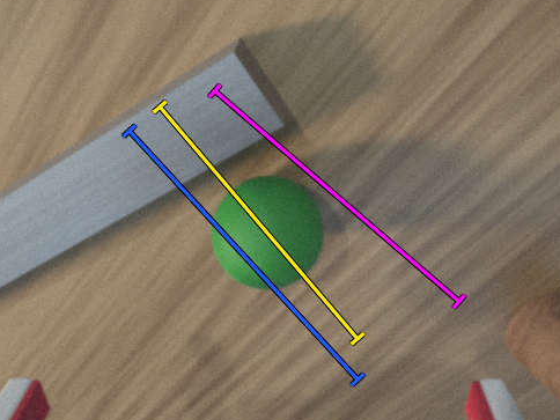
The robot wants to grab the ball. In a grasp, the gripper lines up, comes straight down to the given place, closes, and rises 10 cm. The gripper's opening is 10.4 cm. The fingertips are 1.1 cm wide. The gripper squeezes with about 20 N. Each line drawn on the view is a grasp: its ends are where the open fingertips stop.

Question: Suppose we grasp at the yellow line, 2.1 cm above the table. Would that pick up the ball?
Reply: Yes
